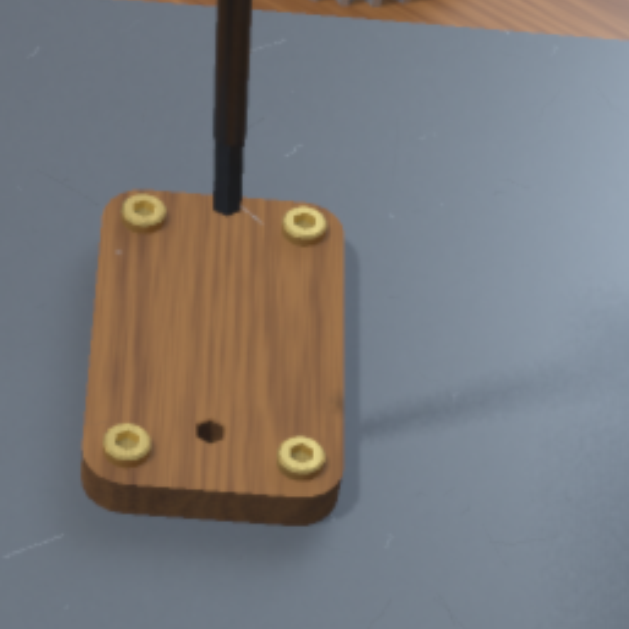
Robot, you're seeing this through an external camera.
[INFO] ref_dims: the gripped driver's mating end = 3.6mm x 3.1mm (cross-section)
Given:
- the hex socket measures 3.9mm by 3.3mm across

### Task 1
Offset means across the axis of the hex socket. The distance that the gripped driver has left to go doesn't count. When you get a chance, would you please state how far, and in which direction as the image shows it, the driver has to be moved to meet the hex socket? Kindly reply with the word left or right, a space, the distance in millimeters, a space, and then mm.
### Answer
right 1.0 mm

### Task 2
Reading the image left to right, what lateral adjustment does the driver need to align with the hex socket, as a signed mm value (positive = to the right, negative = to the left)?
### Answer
+1.0 mm

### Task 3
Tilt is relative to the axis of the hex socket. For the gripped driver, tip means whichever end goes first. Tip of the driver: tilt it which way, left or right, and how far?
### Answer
3° to the left

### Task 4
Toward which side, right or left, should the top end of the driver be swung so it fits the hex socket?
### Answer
right
